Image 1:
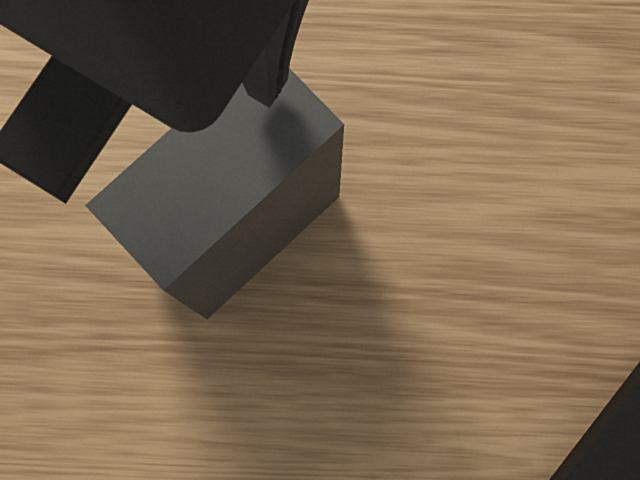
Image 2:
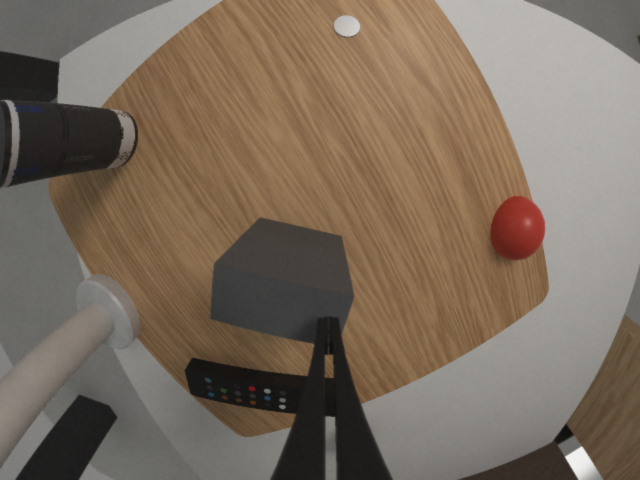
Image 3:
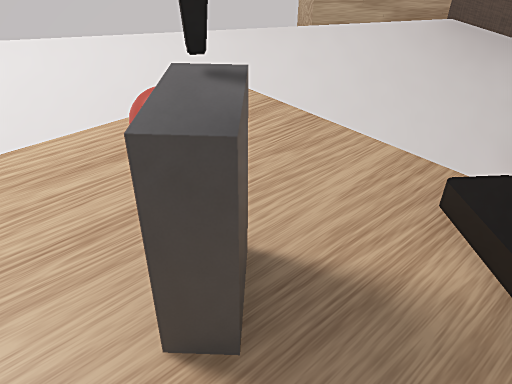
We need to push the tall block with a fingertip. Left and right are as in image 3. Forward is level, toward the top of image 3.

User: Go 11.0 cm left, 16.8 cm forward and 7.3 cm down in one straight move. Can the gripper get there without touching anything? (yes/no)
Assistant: yes
